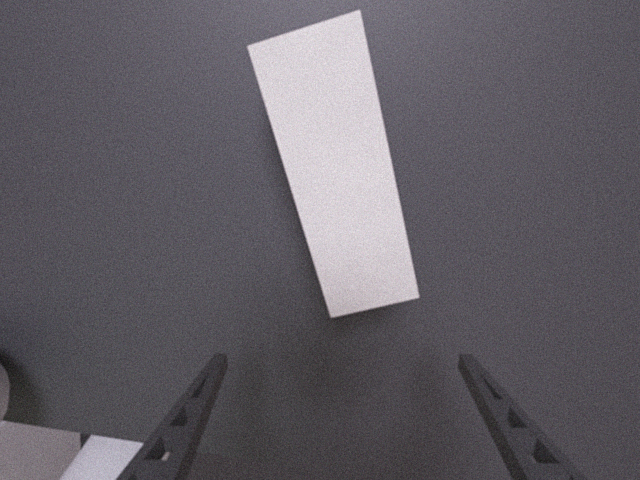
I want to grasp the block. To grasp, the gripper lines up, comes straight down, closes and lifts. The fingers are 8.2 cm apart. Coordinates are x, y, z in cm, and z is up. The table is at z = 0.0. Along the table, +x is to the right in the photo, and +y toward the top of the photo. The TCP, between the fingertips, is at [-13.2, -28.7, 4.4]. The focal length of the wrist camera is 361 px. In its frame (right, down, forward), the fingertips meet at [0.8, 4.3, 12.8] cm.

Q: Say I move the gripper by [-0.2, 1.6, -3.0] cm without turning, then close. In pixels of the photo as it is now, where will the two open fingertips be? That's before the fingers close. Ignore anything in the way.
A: [236, 280] and [433, 280]

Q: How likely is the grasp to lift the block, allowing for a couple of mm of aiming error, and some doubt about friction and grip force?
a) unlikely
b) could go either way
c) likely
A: a

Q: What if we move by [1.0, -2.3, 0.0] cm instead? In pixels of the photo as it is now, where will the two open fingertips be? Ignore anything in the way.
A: [259, 410] and [478, 411]

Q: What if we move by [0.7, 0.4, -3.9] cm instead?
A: [263, 296] and [445, 296]

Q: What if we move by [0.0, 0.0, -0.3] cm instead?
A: [229, 355] and [456, 356]

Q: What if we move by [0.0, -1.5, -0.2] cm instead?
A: [232, 389] and [450, 390]
